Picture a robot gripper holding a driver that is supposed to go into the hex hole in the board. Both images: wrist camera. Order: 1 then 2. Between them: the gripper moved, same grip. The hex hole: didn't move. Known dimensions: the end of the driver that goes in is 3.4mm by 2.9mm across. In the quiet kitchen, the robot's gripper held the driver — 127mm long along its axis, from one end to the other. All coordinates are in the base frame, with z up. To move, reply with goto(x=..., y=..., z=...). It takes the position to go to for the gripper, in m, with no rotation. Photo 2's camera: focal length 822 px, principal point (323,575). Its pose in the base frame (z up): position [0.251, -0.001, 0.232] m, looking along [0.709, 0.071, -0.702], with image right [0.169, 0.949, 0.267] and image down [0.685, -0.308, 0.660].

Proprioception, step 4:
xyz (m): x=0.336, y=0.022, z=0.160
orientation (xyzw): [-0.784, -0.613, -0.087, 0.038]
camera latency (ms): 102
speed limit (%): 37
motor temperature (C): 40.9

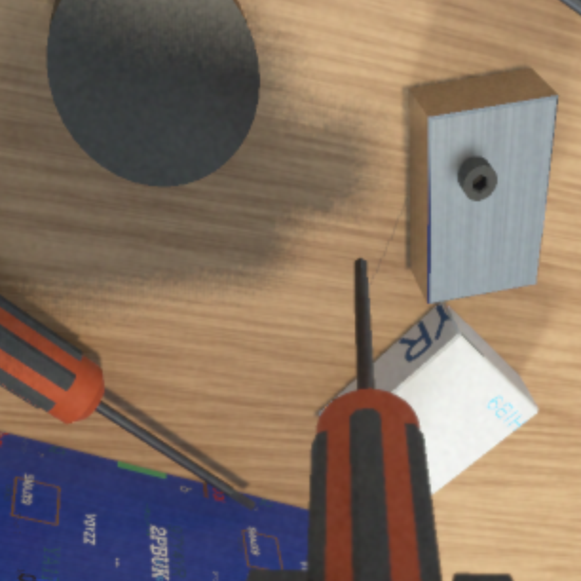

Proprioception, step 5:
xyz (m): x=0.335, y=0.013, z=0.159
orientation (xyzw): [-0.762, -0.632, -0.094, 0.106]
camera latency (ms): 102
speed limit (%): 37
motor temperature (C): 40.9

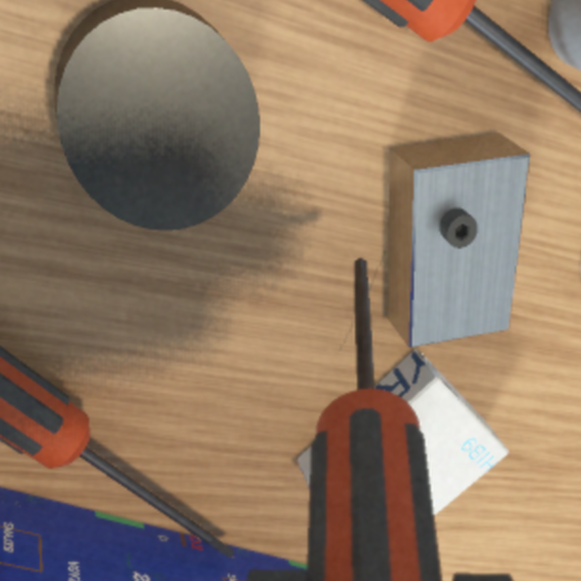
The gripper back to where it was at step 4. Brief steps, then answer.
Now at x=0.335, y=0.013, z=0.159
Move by x=0.001, y=0.009, z=0.001
x: 0.335 + 0.001 = 0.336
y: 0.013 + 0.009 = 0.022
z: 0.159 + 0.001 = 0.160
Answer: goto(x=0.336, y=0.022, z=0.160)
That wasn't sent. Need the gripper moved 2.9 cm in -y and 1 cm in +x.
goto(x=0.345, y=-0.016, z=0.159)
